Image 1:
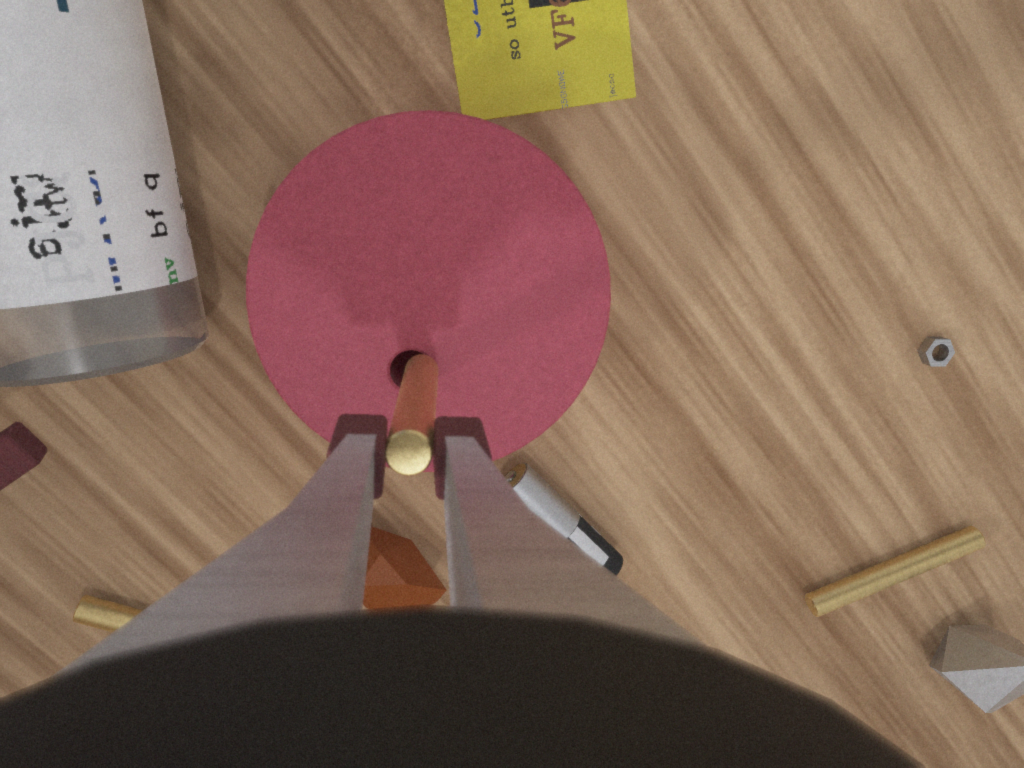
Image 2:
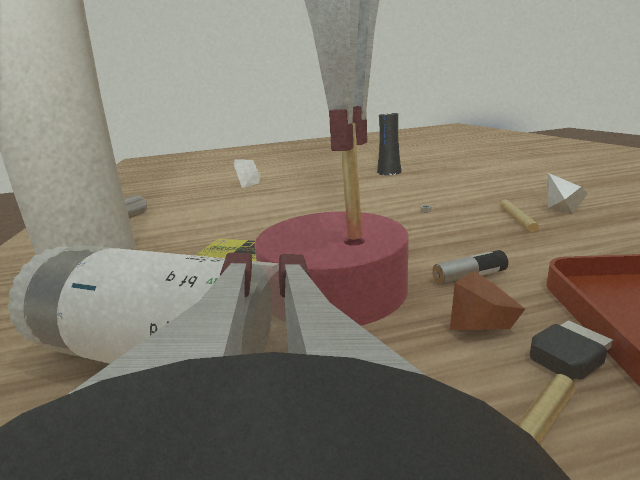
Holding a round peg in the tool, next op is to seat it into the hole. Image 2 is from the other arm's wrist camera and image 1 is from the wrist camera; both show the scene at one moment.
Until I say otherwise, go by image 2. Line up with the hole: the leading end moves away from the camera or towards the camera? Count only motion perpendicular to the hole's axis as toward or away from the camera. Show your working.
Image 2: leading end at (355, 237), hole at (354, 241)
Image 1: leading end at (421, 370), hole at (411, 371)
Let g be the gap along the axis, d the offset away from image 2's camera, and s the offset to the right in image 2
s ≈ 0.6 mm
In image 2 it looks 2.7 mm out along the axis: 0.93 g + 0.38 d = 2.7
In image 1 it looks 3.0 mm across the axis (right is positive): 0.91 d + 0.41 s = 3.0
Solving: g = 1.7 mm, d = 3.0 mm
Answer: towards
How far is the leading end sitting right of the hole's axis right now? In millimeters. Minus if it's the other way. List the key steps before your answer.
Leading end at (355, 237), hole at (354, 241)
Gap along the axis ≈ 1.6 mm
Pushed straight in, it lands at (355, 239)
Its miss has a component of 1.0 px right
Scale that way ≈ 1.63 px/mm
Offset = 1.0 / 1.63 = 0.6 mm
Answer: +0.6
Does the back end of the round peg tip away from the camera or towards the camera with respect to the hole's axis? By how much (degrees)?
towards, 2 degrees
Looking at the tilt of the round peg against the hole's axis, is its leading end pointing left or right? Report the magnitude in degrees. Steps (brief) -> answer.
Leading end at (355, 237)
50 mm back along its center line: (349, 156)
If it were straight, that would be at (351, 155)
The difference has a component of 2.1 px left
At about 1.77 px/mm, that's 2.1 / 1.77 = 1.2 mm
Its back end leans asin(1.2 / 50) = 1° that way, so its leading end points right
Answer: right, 1 degree
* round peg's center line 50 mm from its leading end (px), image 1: (413, 424)
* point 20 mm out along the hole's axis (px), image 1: (410, 389)
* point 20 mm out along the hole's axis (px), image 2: (352, 210)
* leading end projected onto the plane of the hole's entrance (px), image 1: (421, 368)
